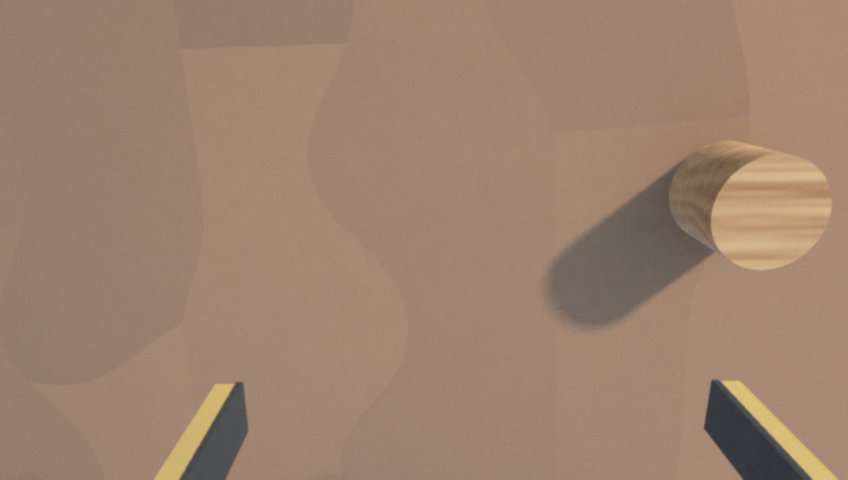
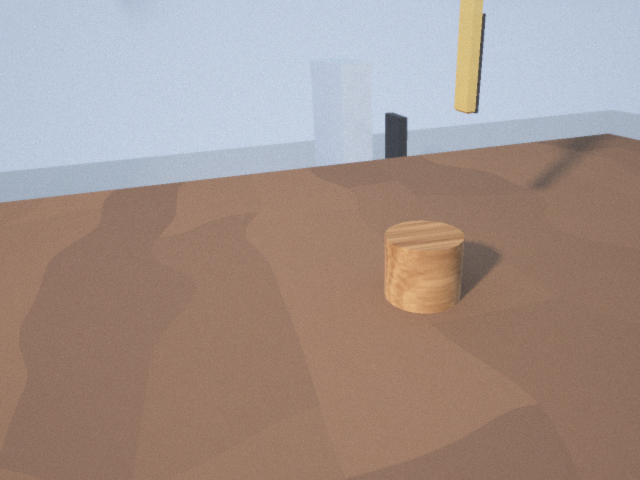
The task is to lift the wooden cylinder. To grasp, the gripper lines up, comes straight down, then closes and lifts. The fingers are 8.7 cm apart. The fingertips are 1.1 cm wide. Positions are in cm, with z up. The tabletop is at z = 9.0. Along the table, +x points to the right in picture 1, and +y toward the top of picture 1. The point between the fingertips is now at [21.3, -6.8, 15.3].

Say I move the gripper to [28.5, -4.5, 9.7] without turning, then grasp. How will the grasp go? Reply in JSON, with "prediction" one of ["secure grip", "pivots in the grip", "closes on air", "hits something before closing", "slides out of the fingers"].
{"prediction": "secure grip"}

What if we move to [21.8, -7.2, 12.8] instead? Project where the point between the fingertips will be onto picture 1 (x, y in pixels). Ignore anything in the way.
[490, 359]

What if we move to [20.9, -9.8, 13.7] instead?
[449, 479]

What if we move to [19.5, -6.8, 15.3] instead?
[384, 405]

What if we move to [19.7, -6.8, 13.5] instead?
[396, 358]

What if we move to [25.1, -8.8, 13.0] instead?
[626, 422]

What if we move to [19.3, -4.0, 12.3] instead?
[382, 222]
